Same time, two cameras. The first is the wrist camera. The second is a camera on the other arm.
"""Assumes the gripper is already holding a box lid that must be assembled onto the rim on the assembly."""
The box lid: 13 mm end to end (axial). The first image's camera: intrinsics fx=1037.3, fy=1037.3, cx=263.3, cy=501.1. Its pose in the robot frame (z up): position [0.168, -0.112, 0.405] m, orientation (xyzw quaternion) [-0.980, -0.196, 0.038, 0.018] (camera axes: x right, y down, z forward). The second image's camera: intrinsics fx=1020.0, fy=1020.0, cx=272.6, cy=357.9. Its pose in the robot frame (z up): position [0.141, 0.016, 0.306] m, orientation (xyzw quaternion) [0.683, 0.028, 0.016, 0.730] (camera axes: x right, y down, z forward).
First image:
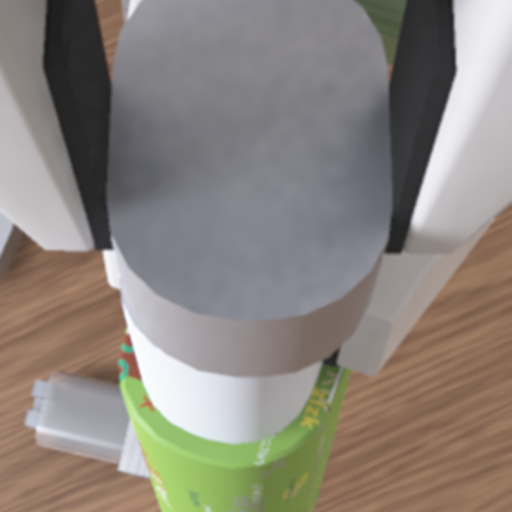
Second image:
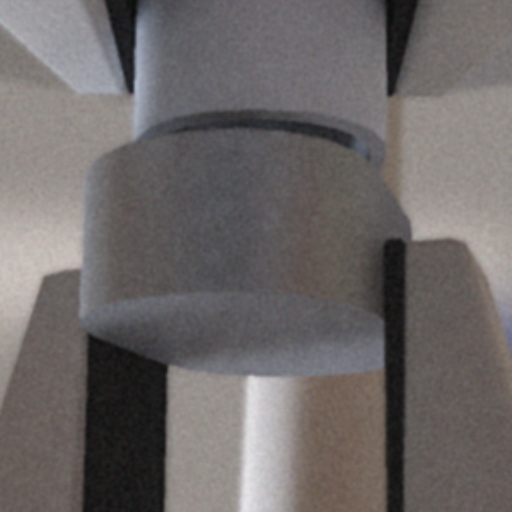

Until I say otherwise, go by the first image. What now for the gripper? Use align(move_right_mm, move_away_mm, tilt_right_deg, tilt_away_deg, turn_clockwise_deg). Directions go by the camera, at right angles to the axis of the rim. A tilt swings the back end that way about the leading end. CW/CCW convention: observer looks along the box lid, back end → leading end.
align(0.0, 0.0, -1, -2, 20)
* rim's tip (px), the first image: (248, 222)
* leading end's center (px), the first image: (248, 209)
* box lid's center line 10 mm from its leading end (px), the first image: (250, 152)
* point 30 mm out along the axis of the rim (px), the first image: (249, 32)
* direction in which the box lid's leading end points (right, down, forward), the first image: [-0.03, 0.28, 0.96]
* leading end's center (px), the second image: (260, 207)
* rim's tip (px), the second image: (260, 180)
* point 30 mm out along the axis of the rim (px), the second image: (258, 496)
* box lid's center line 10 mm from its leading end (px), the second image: (259, 310)
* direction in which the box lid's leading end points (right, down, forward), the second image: [0.00, -0.98, 0.18]
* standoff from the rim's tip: 3 mm
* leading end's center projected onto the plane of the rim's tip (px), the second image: (260, 180)
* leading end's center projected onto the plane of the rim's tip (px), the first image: (248, 222)
